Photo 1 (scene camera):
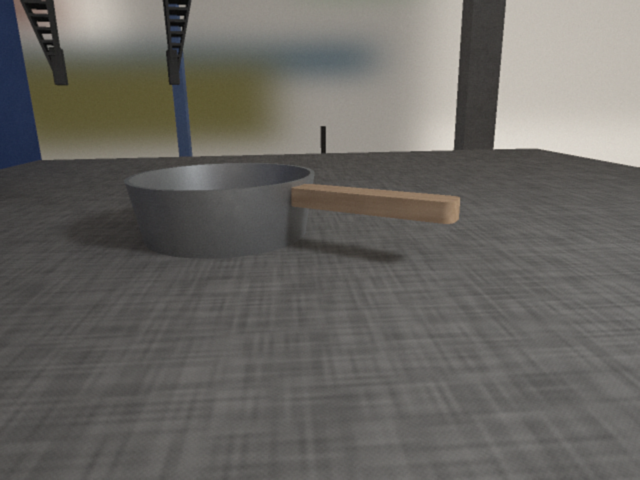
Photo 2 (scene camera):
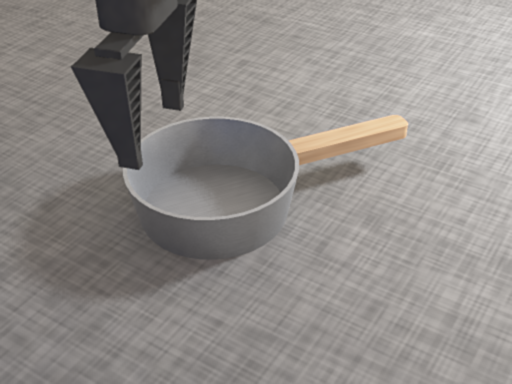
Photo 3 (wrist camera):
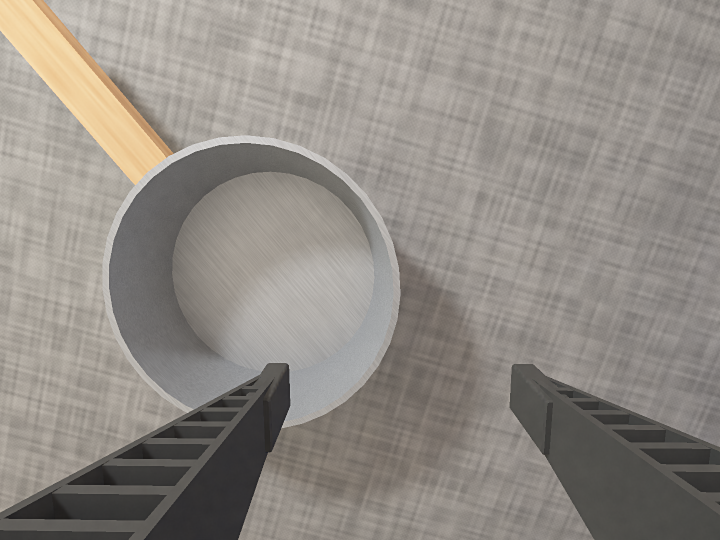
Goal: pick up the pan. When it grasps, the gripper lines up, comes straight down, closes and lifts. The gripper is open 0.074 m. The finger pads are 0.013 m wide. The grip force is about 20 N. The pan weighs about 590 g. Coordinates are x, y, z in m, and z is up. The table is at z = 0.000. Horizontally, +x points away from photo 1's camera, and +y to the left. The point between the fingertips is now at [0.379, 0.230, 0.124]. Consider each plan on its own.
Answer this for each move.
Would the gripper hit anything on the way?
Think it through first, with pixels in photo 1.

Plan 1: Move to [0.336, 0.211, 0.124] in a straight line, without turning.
Path of the gripper's tip: [120, 84] to [121, 82]
Height above the table: 0.124 m to 0.124 m
Nothing is in the way.
Answer: No

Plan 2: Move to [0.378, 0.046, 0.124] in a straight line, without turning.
Path of the gripper's tip: [120, 84] to [356, 80]
Height above the table: 0.124 m to 0.124 m
Nothing is in the way.
Answer: No

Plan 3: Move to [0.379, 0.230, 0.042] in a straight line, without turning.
Path of the gripper's tip: [120, 84] to [133, 189]
Height above the table: 0.124 m to 0.042 m
Nothing is in the way.
Answer: No
